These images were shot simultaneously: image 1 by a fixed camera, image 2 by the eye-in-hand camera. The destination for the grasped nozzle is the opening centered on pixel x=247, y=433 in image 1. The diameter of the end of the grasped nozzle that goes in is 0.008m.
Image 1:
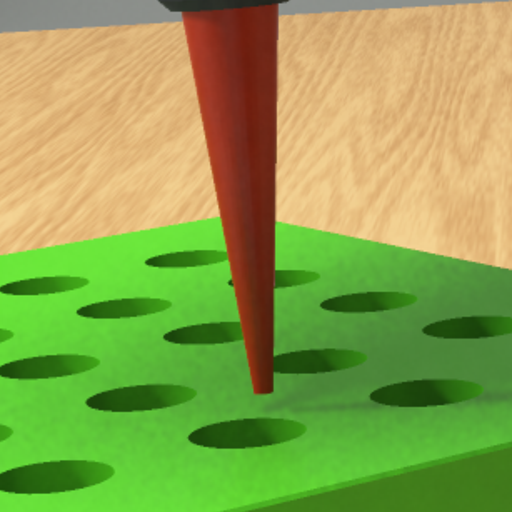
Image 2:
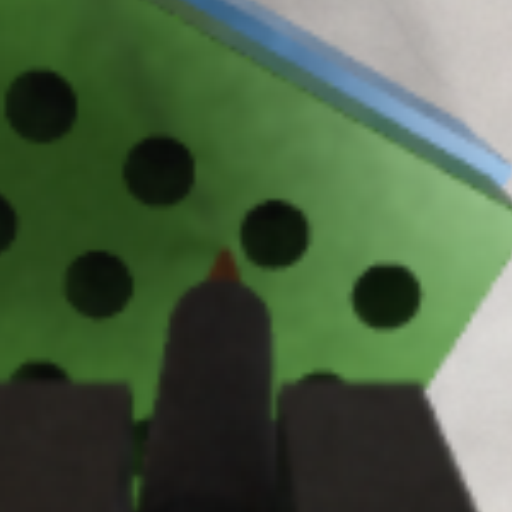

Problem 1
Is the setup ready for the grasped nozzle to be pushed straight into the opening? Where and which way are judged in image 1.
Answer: Not yet. Tilt the grasped nozzle's tail end 3° toward the camera, pivoting on its leading end. Move the grasped nozzle 1.6 mm left and 6.6 mm toward the camera. Then guide it straight in.
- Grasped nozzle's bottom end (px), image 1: x=263, y=392
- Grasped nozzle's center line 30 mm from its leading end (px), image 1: x=231, y=29
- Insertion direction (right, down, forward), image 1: [0.07, 0.99, 0.12]
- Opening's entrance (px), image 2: x=274, y=235
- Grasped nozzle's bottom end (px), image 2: x=226, y=253
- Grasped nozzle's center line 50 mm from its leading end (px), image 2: x=216, y=381
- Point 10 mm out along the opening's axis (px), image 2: x=278, y=252
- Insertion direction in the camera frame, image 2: [0.00, -0.36, 0.93]
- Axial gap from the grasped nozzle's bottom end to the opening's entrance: 1.6 mm
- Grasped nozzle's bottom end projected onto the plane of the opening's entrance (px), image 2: x=226, y=250
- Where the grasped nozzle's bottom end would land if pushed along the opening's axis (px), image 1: x=265, y=411

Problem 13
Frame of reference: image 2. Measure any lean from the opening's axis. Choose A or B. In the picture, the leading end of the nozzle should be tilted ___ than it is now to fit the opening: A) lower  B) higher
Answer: A

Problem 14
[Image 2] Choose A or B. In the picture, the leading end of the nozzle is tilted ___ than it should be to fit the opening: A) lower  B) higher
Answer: B

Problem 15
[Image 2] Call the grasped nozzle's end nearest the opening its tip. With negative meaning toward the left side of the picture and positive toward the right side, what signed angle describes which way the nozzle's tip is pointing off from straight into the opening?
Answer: +2°

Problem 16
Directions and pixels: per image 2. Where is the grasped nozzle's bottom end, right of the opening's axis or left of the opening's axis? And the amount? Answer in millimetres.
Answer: Left, 6.5 mm

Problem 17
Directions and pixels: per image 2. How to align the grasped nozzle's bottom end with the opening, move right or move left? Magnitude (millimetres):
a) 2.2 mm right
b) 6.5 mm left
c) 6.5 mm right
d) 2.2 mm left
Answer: c
